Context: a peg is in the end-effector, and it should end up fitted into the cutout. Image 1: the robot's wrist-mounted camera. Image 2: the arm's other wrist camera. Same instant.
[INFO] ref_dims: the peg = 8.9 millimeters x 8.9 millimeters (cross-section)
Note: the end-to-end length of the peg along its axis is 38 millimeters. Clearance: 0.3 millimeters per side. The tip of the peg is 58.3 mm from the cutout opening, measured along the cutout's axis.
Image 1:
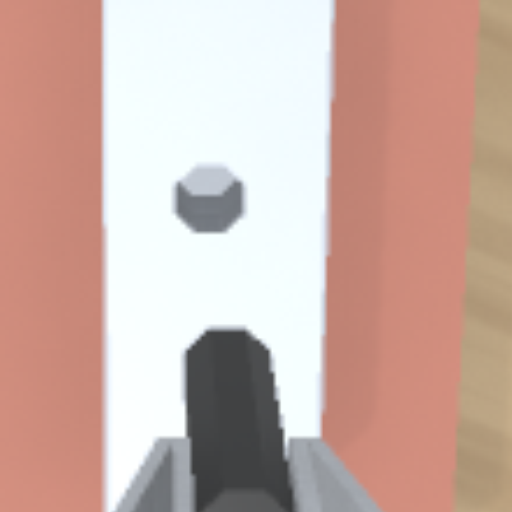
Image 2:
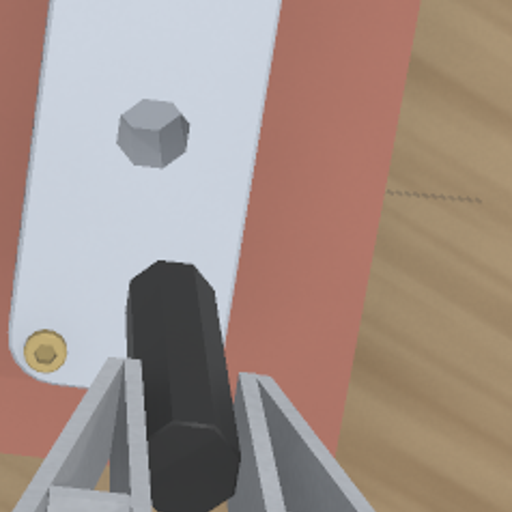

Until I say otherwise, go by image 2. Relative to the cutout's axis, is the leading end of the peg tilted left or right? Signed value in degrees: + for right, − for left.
0
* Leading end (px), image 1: [226, 366]
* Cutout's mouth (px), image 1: [209, 199]
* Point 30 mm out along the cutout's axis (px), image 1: [217, 275]
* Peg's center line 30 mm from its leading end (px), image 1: [239, 494]
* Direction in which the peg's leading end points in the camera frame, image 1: [0.00, -0.30, 0.95]
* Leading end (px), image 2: [169, 300]
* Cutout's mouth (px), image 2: [153, 133]
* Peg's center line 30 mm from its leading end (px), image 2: [182, 428]
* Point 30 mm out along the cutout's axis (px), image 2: [160, 209]
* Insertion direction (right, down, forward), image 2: [0.00, -0.30, 0.95]
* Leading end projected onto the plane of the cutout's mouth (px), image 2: [152, 133]
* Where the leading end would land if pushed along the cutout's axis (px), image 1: [209, 199]
